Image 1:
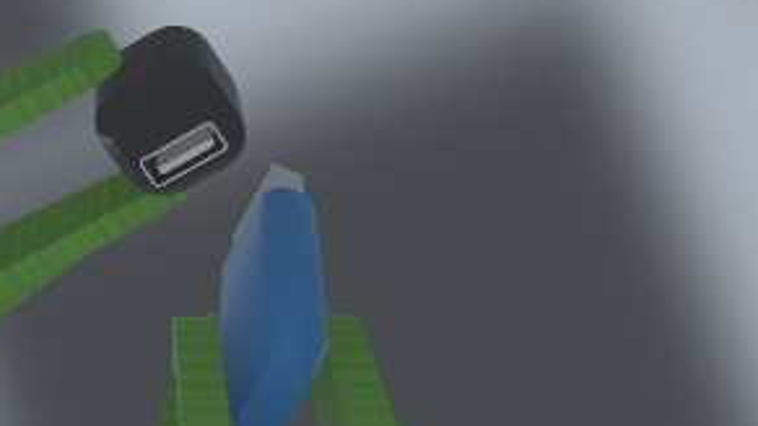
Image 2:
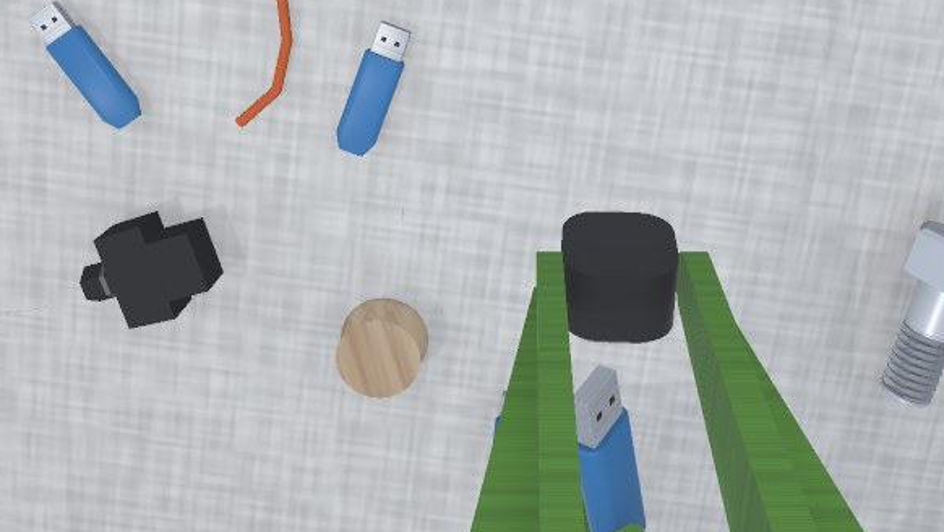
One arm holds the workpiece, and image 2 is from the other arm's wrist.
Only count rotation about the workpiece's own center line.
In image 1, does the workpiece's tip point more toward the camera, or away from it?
away

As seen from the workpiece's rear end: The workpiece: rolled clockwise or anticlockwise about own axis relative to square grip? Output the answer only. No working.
clockwise

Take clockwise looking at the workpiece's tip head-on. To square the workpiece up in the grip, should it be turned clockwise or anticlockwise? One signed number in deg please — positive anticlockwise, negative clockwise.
-25.3

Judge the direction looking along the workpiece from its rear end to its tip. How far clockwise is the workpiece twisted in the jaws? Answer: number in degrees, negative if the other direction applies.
+25.3
